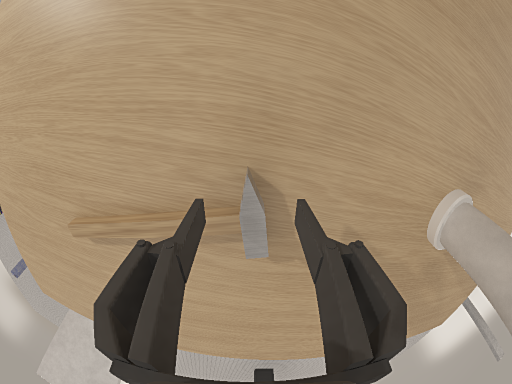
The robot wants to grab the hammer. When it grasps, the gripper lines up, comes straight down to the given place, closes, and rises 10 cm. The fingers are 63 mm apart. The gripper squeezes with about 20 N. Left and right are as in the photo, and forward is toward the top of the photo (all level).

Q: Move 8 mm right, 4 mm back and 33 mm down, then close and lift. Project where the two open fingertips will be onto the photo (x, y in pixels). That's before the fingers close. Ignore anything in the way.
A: (222, 194) and (297, 195)

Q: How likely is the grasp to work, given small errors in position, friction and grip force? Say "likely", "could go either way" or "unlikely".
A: likely

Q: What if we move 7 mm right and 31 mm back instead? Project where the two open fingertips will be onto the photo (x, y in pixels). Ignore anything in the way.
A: (218, 246) and (300, 245)

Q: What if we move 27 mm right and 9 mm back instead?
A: (244, 221) and (329, 220)
